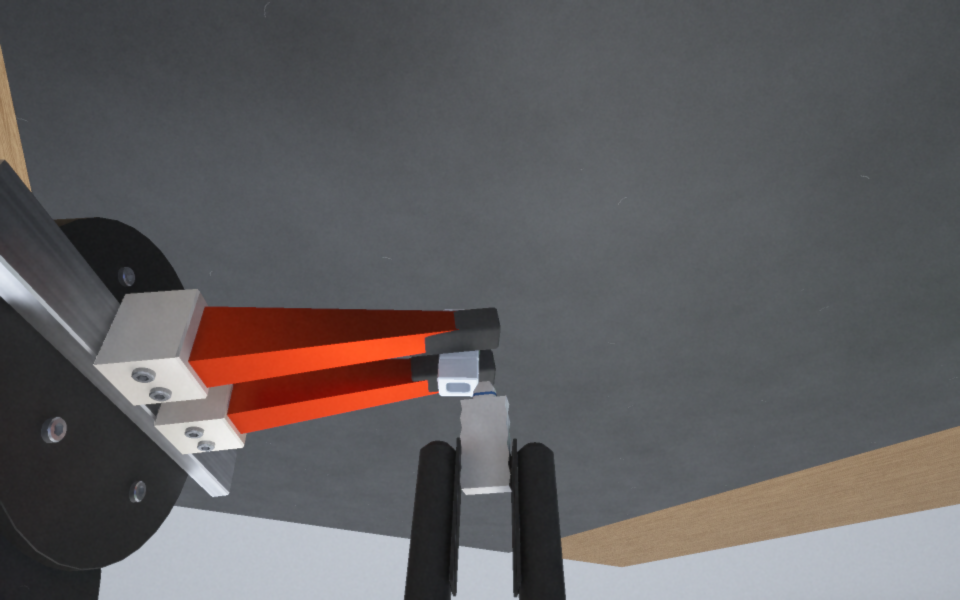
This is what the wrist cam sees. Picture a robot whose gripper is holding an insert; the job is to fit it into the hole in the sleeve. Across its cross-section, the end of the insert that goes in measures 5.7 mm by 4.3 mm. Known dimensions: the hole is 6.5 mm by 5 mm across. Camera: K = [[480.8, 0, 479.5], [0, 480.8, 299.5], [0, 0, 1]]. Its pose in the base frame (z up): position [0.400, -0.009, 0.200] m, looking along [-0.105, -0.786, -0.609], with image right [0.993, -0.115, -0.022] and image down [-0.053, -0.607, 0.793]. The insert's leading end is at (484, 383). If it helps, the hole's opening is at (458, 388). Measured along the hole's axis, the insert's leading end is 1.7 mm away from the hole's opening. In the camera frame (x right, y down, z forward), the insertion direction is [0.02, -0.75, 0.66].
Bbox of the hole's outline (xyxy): [445, 383, 470, 393]
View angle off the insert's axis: 62.8°
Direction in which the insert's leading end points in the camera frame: [-0.01, -0.80, 0.60]
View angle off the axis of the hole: 59.3°
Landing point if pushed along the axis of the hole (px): (484, 377)
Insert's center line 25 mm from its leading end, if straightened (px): (483, 483)
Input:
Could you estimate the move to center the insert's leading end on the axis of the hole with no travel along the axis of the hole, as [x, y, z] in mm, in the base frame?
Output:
[-7.5, -4.4, 0.3]
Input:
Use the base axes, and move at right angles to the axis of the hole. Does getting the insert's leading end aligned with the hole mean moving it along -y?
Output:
Yes
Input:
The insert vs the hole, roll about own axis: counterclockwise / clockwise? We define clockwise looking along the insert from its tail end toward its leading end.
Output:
Counterclockwise
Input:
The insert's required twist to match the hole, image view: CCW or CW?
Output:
CW
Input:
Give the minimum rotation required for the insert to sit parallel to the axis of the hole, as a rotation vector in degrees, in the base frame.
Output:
[-4, -1, 0]
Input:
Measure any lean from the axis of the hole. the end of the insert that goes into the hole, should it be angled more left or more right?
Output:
right
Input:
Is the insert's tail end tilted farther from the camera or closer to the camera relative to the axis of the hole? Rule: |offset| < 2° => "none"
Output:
Farther
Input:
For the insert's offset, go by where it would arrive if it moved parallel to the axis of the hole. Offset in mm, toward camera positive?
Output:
5.5 mm
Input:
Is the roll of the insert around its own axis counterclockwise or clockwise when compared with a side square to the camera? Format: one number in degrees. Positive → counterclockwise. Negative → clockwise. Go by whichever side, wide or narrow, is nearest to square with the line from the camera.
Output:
9.9
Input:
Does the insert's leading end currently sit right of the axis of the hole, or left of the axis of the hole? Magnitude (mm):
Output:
Right, 6.8 mm
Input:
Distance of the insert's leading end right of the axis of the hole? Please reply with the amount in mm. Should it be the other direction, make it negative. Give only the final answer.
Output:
6.8
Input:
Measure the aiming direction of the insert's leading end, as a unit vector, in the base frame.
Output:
[-0.04, 0.01, -1.00]
